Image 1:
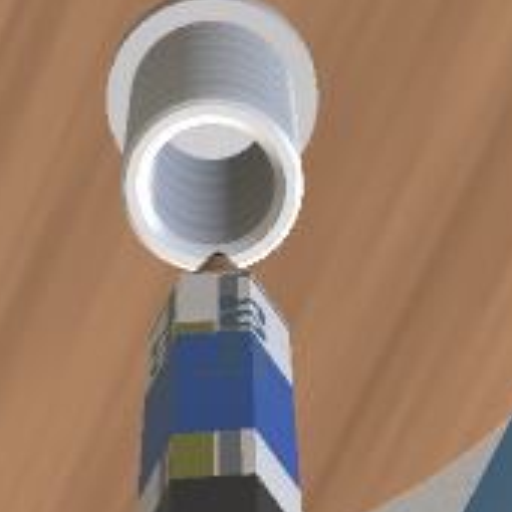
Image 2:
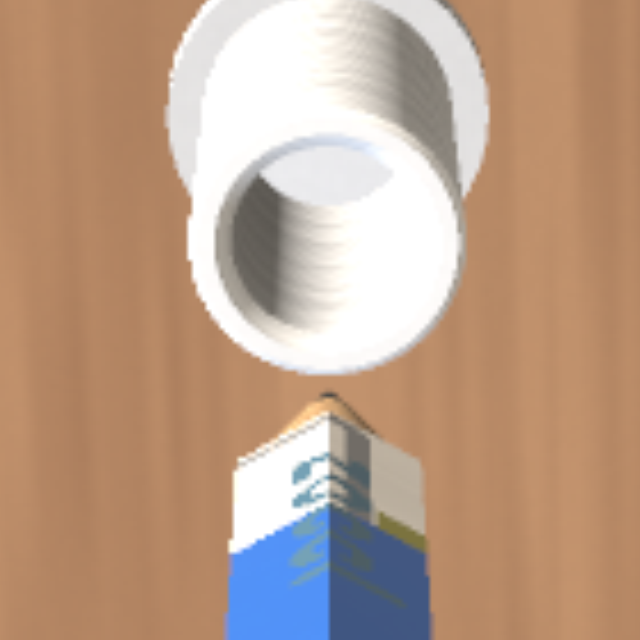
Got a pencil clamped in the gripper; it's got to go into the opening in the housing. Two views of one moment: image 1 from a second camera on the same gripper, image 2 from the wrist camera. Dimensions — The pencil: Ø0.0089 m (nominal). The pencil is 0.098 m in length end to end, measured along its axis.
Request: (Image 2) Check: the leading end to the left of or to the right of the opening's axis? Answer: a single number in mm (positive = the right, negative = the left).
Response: 0.1

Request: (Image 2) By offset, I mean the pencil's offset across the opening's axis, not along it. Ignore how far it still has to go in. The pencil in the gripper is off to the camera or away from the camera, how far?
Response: Away from the camera, 1.3 mm.

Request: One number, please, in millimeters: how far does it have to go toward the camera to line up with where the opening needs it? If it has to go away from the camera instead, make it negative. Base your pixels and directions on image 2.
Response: +1.3 mm
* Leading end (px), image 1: (218, 257)
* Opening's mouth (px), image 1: (211, 187)
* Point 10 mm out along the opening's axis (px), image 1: (211, 226)
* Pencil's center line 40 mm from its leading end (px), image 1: (218, 481)
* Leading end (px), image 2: (329, 400)
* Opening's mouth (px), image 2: (327, 245)
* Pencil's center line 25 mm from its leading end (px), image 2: (329, 596)
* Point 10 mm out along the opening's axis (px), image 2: (327, 302)
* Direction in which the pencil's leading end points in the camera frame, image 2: [0.00, -0.32, 0.95]
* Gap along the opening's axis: 21.0 mm
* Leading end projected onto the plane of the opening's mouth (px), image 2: (329, 270)
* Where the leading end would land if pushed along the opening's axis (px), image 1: (218, 172)
